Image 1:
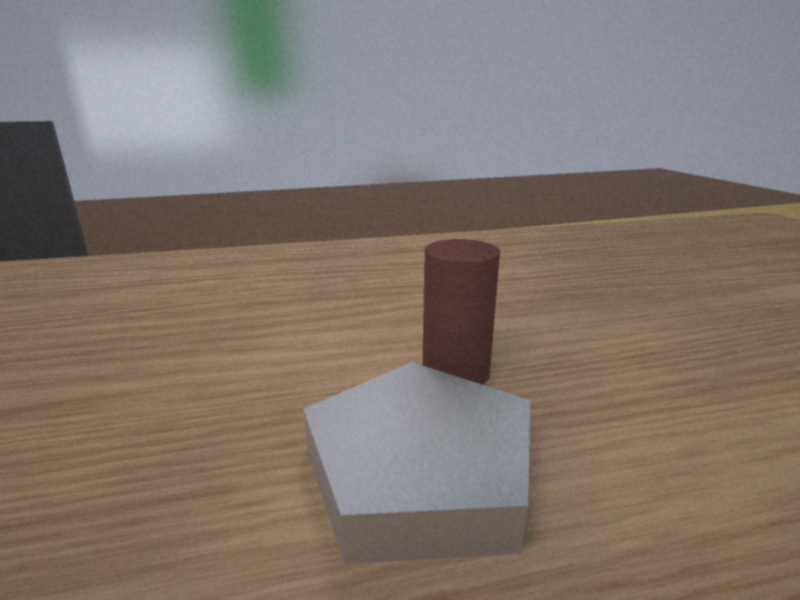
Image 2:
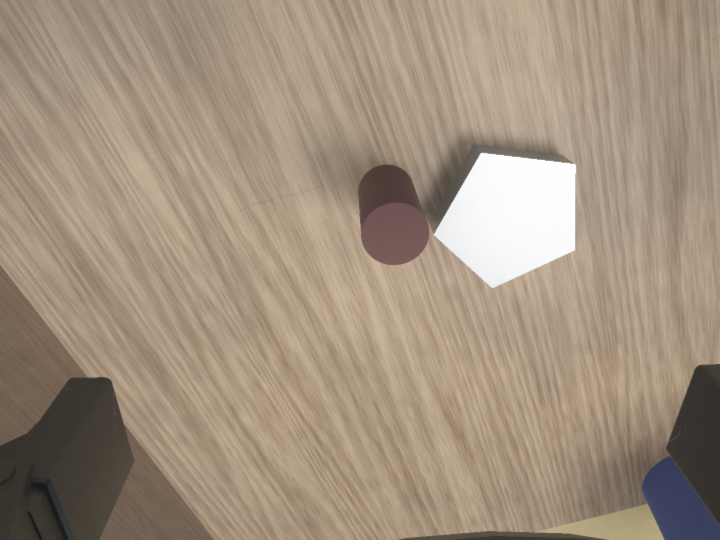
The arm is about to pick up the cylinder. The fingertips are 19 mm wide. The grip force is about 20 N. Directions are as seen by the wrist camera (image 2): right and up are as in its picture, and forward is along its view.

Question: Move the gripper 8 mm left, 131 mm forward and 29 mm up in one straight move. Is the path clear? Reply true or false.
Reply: true

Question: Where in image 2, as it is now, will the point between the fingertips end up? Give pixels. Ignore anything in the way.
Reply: (361, 264)

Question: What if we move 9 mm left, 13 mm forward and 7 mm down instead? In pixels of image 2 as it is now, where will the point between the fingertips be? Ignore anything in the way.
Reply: (356, 432)

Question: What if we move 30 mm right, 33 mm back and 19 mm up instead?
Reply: (667, 338)

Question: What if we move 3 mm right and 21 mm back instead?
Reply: (435, 453)

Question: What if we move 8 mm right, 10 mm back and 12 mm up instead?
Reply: (456, 358)
